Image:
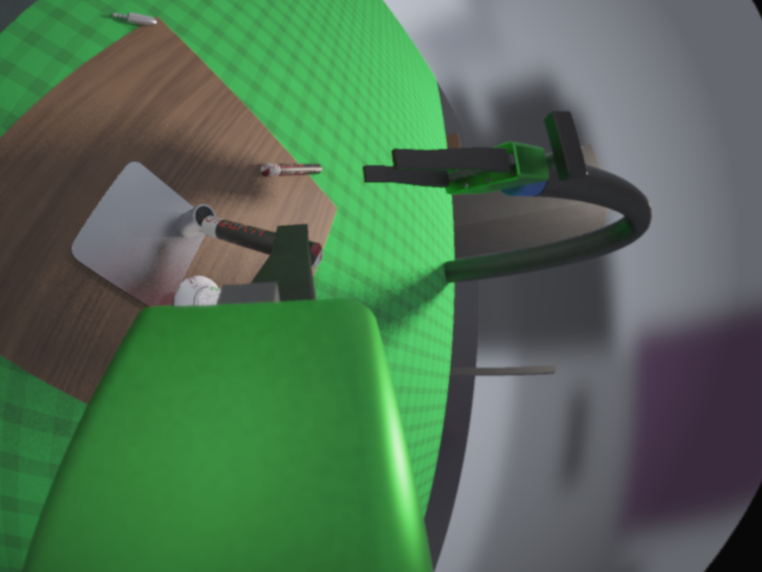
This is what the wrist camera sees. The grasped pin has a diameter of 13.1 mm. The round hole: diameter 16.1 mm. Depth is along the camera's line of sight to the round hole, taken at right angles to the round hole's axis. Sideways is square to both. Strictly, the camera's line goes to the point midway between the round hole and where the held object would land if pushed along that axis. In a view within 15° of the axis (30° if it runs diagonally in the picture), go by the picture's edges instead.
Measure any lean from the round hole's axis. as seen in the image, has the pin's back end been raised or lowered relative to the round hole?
it's been lowered.
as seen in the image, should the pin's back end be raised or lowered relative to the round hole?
it should be raised.
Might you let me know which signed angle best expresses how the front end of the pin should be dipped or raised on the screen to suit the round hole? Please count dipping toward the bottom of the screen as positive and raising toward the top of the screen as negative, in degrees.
+22.8°
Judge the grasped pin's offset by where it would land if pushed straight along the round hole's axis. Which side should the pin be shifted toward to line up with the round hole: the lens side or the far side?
the far side
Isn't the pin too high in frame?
No
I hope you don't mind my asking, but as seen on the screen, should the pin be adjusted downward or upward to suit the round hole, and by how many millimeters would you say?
Upward, 6 mm
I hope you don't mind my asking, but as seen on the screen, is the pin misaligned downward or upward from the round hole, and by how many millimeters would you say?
Downward, 6 mm
